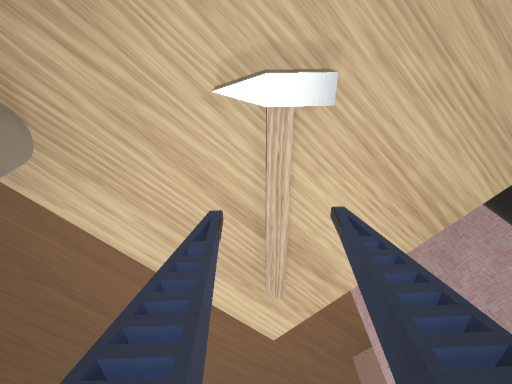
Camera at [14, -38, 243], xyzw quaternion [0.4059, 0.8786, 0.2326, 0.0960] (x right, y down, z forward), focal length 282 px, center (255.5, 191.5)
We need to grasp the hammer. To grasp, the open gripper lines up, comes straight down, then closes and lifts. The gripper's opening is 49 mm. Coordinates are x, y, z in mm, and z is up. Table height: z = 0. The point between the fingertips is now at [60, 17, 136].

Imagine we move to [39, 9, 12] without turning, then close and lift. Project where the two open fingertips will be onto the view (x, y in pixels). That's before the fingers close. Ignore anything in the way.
[243, 106] and [304, 104]

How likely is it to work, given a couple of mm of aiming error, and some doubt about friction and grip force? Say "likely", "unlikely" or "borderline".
borderline
